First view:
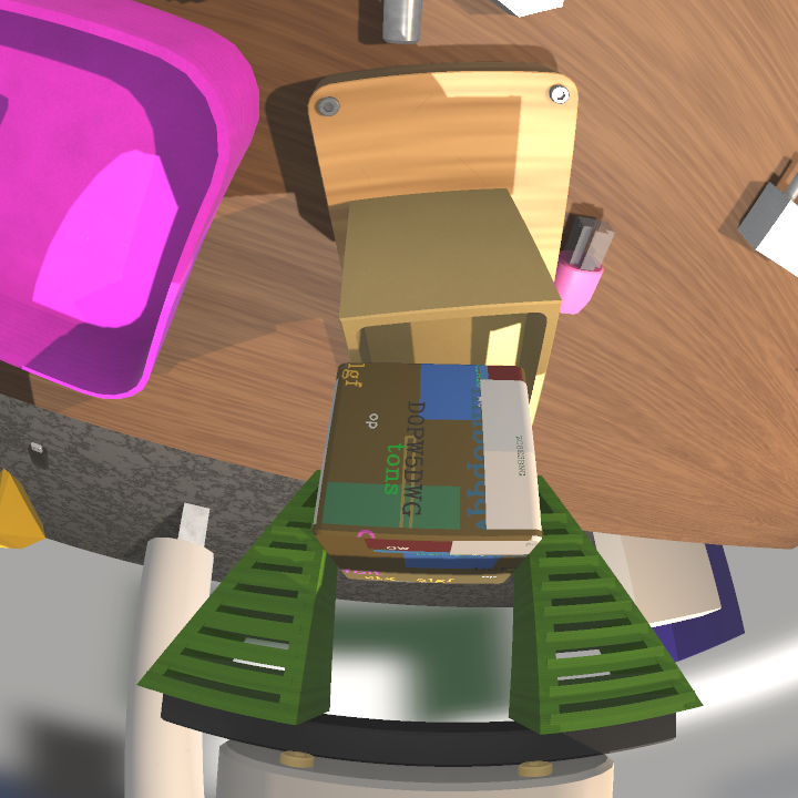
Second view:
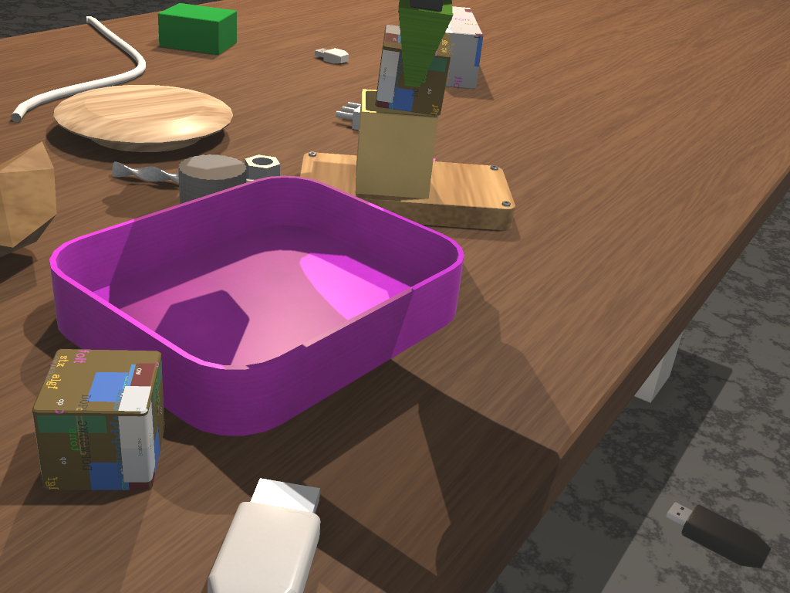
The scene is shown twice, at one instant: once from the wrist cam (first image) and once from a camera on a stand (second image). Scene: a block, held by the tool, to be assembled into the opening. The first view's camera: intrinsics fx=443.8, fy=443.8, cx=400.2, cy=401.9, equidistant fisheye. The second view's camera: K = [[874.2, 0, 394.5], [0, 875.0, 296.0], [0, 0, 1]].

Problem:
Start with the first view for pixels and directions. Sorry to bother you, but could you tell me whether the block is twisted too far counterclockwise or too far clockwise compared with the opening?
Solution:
Clockwise
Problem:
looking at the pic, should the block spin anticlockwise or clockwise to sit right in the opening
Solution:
anticlockwise
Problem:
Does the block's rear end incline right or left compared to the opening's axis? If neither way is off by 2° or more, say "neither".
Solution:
Left
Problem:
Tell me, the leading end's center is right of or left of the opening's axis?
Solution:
Left
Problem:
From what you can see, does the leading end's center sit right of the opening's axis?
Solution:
No
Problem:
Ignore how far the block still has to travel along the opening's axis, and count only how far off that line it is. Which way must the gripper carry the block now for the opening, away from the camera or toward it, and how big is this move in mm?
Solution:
Toward the camera, 4.5 mm.
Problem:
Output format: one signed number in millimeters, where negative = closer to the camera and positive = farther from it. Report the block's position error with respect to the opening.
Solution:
4.5
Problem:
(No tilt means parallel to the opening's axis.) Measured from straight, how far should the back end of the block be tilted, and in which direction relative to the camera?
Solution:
2°, toward the camera
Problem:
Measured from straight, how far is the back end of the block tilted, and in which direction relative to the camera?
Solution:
2°, away from the camera
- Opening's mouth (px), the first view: (453, 381)
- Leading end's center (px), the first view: (430, 413)
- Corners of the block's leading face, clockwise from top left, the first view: (340, 362), (522, 366), (497, 451), (361, 448)
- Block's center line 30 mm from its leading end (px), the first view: (426, 548)
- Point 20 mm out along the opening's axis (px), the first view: (465, 462)
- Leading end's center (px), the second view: (408, 98)
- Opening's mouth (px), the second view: (398, 102)
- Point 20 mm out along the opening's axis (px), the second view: (402, 67)
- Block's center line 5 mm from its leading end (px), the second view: (409, 90)
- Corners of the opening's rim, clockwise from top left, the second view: (365, 90), (429, 95), (433, 116), (365, 110)
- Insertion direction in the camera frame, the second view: [-0.09, 0.86, 0.50]
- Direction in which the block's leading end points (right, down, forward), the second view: [-0.13, 0.80, 0.58]
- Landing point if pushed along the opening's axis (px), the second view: (407, 106)
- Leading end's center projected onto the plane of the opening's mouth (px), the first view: (428, 397)
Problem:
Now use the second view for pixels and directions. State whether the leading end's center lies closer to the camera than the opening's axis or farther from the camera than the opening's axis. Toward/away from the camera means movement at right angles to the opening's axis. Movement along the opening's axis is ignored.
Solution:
Closer
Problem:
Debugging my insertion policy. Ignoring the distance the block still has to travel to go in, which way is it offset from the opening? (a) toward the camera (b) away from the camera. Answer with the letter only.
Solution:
a
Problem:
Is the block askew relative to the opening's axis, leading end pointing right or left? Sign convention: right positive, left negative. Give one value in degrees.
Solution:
-3
